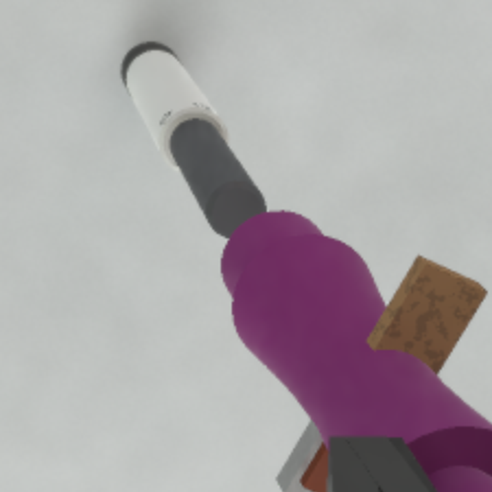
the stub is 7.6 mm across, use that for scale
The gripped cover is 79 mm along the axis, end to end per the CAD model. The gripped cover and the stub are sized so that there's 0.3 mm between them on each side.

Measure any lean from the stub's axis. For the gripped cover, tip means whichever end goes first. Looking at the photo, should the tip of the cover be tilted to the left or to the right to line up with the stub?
To the right.
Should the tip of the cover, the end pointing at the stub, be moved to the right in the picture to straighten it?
Yes
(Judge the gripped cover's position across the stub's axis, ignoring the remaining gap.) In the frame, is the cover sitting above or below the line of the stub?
Below
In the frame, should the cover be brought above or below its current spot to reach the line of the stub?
Above
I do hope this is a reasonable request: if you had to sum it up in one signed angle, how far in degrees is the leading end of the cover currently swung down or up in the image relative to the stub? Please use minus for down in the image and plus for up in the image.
+5°
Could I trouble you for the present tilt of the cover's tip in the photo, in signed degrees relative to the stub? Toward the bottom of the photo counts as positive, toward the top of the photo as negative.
-5°
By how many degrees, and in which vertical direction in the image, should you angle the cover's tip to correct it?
5° down
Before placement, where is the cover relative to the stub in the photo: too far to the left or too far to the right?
It's too far to the right.
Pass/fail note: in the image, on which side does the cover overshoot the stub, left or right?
Right
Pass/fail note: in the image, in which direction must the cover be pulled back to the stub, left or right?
Left
